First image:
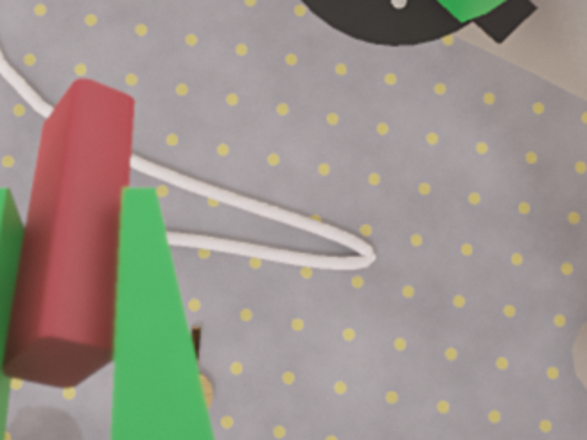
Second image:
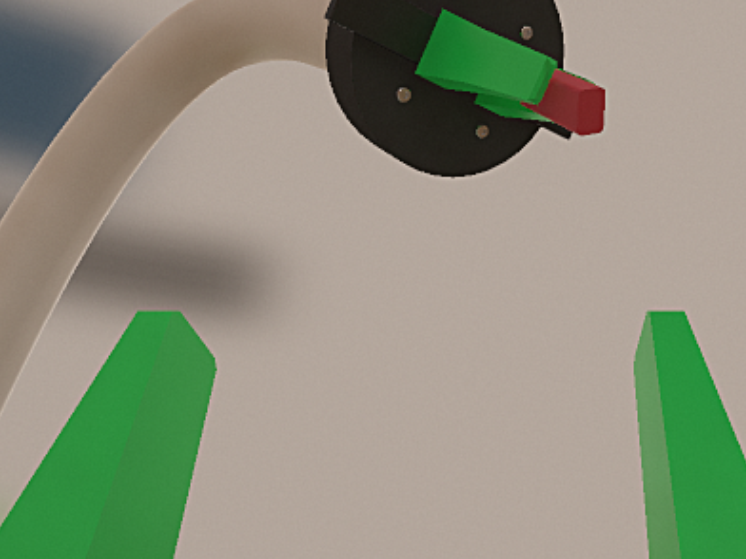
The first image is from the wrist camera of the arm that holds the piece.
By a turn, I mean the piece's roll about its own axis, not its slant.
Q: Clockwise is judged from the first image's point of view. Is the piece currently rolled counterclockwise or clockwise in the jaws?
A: Clockwise

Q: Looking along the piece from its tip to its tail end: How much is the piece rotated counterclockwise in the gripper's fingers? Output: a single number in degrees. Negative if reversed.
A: 31

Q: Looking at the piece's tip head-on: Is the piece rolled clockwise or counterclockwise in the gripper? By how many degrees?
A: Counterclockwise, 31 degrees

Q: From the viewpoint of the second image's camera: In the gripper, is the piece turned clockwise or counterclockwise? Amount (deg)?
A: Counterclockwise, 31 degrees
